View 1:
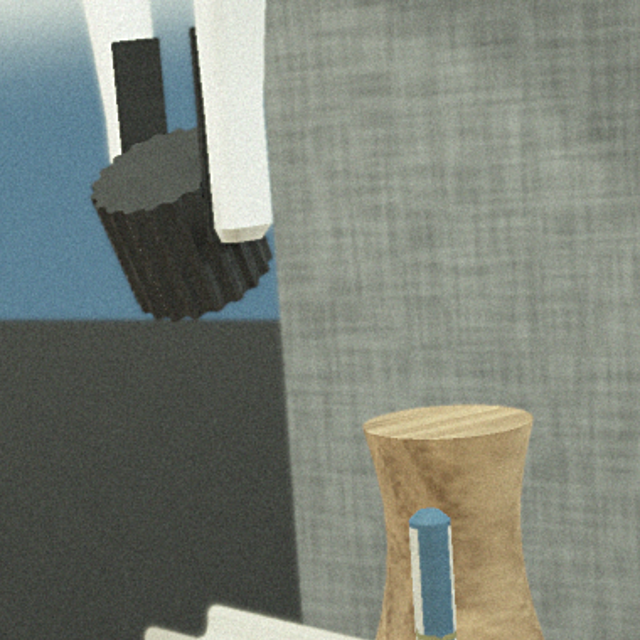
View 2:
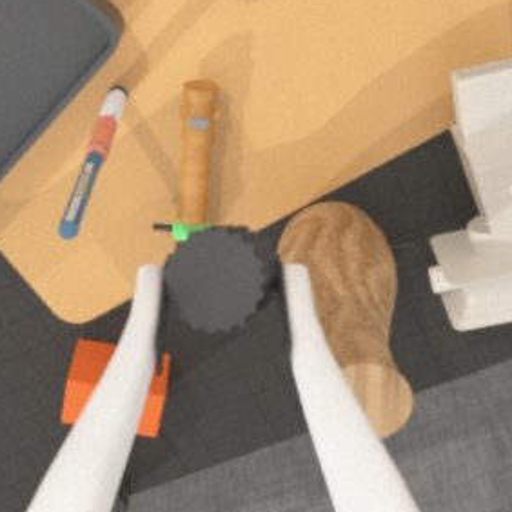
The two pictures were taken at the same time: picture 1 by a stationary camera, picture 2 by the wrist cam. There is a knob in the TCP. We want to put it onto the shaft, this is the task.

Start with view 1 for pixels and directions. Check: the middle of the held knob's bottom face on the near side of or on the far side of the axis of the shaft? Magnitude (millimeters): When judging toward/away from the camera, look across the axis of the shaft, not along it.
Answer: Far side, 32.5 mm
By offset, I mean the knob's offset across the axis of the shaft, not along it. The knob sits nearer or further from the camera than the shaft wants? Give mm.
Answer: Further, 32.5 mm.
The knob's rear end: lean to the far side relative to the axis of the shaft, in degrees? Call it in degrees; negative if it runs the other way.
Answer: -27
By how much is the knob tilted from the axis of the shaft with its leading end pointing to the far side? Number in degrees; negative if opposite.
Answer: 27
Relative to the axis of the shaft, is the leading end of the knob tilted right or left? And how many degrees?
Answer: Right, 14°
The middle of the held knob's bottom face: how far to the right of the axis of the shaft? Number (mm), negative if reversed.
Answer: -27.9
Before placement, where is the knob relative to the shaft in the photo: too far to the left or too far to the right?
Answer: It's too far to the left.
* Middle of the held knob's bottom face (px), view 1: (203, 276)
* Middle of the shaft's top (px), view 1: (428, 510)
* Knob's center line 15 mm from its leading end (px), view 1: (169, 193)
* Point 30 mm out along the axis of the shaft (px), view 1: (415, 279)
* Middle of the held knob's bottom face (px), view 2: (236, 272)
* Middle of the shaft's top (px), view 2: (67, 233)
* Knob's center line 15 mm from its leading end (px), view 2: (218, 278)
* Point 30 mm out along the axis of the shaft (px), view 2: (43, 298)
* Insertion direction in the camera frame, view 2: [0.01, -0.48, 0.88]
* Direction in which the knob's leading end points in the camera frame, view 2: [0.26, -0.03, 0.97]
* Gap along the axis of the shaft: 29.0 mm
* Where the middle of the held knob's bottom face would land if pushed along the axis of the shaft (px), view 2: (236, 211)
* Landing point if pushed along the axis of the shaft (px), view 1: (219, 469)
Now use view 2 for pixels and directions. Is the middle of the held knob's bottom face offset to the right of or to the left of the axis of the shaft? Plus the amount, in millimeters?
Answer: Right, 40.1 mm
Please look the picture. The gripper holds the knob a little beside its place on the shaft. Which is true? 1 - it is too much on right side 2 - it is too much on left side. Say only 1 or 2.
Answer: 1
